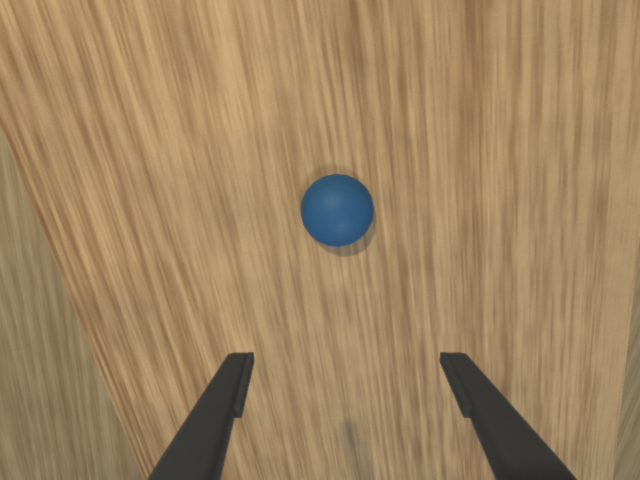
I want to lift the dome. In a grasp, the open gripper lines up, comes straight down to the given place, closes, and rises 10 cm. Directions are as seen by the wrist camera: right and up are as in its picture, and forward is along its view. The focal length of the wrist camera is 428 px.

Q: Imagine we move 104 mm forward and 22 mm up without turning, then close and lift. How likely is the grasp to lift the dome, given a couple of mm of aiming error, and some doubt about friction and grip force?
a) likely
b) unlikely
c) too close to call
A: b

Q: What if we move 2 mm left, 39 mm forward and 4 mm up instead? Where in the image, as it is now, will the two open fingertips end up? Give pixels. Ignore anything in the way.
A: [263, 322] and [409, 322]
